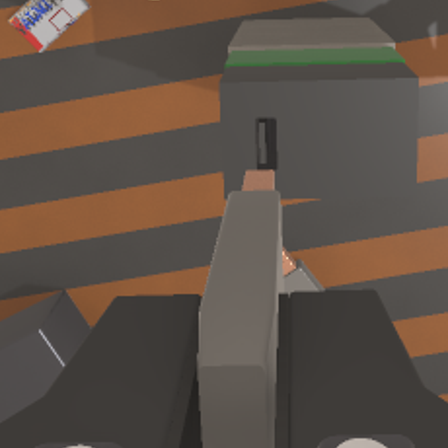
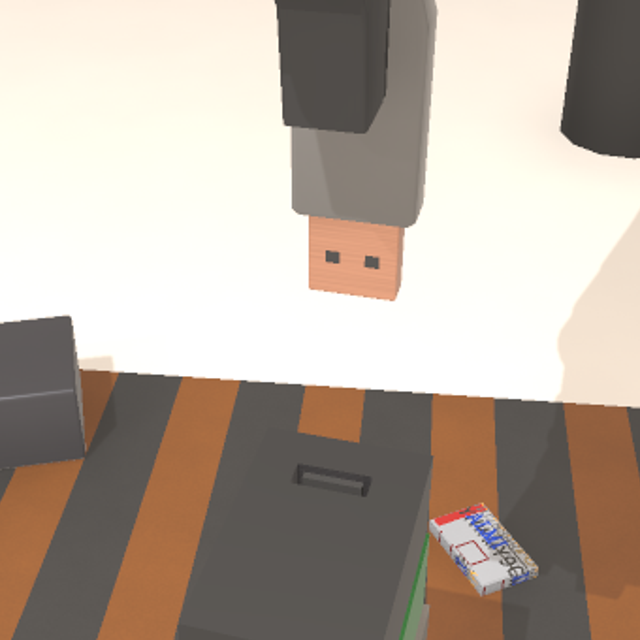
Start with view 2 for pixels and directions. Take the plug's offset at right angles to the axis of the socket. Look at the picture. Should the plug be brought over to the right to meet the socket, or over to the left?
left
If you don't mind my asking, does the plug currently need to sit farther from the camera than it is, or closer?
farther
